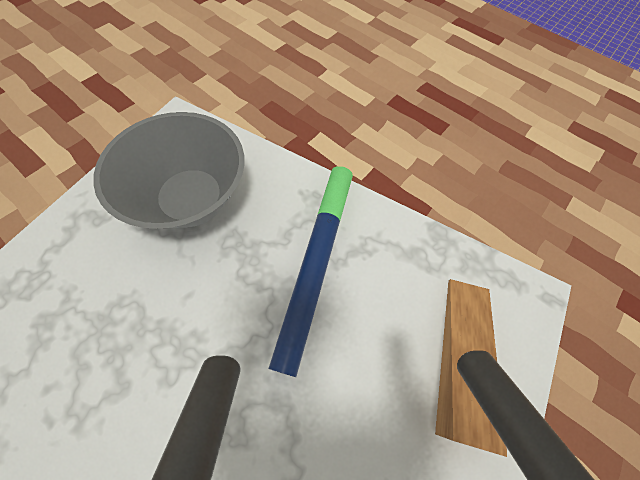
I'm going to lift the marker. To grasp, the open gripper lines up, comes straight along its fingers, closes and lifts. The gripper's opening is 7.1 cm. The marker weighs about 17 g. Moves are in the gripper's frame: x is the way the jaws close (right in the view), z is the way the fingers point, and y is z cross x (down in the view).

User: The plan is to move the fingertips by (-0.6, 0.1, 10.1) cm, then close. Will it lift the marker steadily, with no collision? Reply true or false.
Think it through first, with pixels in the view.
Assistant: Open fingertips: (263, 252) and (374, 252)
Their height above the table: 0.9 cm
Way in: clear.
The fingers overlap it by 1.5 cm from their tips.
Width at the pads: 1.5 cm
Once gripped, the pads press on it about 25° from head-on.
Weight: about 17 g
Center of mass: (316, 257)
The pads can hold that.
Answer: true
